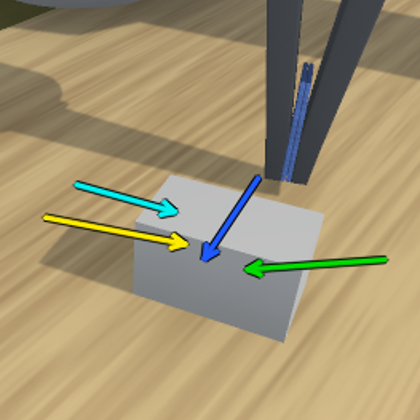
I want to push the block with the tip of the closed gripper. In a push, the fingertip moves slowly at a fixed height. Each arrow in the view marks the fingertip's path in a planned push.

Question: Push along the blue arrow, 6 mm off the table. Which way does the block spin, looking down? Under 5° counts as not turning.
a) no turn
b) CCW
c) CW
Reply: b
